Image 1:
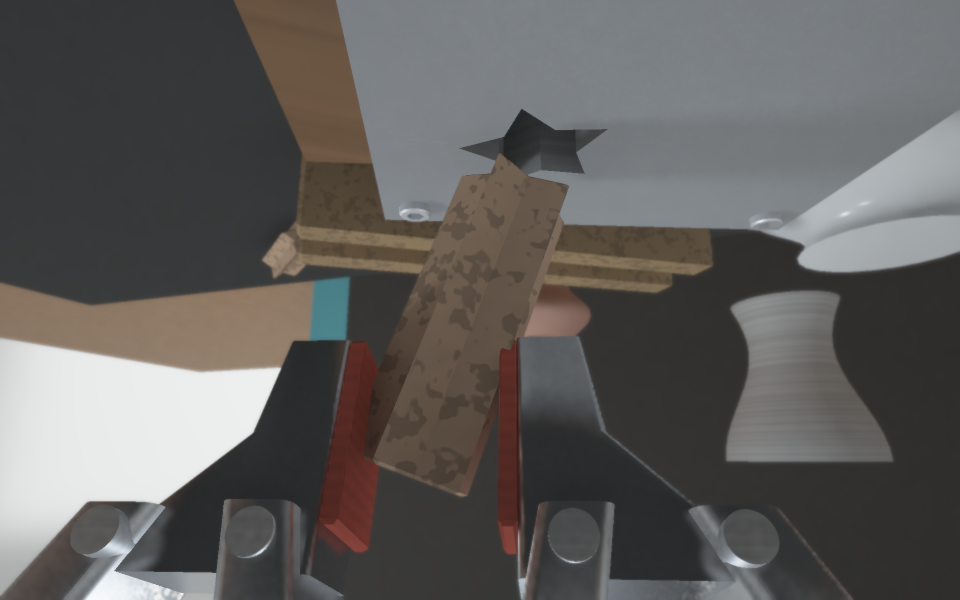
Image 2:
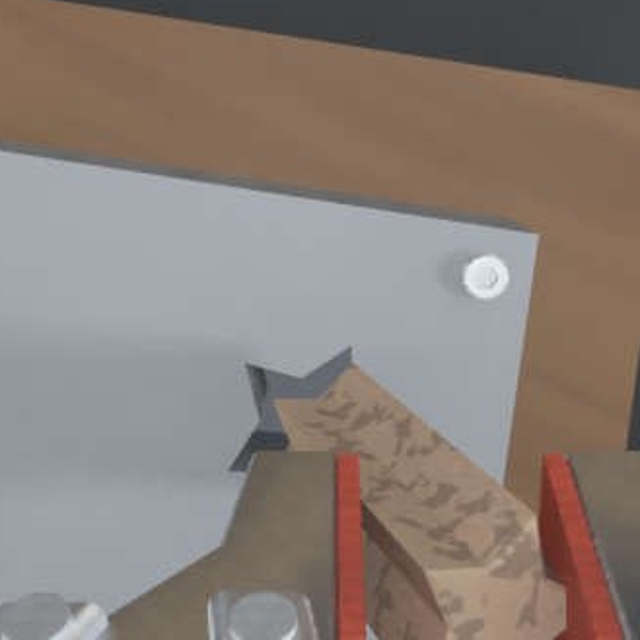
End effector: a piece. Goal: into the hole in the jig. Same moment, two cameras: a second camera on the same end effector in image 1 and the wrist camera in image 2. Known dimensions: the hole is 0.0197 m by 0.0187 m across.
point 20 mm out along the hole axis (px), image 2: (306, 485)
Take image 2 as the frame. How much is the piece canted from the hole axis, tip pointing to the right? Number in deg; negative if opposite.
-20
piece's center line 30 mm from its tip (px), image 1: (438, 397)
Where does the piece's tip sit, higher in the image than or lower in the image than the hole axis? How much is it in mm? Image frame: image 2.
higher, 0.7 mm
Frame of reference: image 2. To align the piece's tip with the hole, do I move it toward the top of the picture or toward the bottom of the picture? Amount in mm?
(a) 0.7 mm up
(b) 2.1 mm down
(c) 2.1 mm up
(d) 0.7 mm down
d
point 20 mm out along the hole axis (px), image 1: (538, 292)
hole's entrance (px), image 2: (309, 428)
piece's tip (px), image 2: (328, 435)
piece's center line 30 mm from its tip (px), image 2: (450, 564)
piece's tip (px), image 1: (519, 189)
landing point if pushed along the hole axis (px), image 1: (519, 154)
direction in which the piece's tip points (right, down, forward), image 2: [-0.34, -0.04, 0.94]
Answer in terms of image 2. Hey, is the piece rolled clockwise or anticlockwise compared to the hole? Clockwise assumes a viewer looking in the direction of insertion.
anticlockwise
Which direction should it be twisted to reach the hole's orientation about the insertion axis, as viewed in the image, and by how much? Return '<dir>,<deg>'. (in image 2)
clockwise,9
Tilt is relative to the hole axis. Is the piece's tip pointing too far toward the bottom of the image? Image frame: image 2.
No
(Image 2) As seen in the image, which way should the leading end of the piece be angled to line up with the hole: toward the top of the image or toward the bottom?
bottom
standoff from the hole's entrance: 5.3 mm
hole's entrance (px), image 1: (534, 150)
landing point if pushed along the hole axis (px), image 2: (328, 422)
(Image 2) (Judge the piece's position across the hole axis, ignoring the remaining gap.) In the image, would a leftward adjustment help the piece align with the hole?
Yes
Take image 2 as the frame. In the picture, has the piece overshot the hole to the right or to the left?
It has overshot to the right.
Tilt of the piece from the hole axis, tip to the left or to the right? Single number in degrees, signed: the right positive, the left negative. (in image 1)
20
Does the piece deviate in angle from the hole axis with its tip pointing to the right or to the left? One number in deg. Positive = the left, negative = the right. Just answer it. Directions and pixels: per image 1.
-20
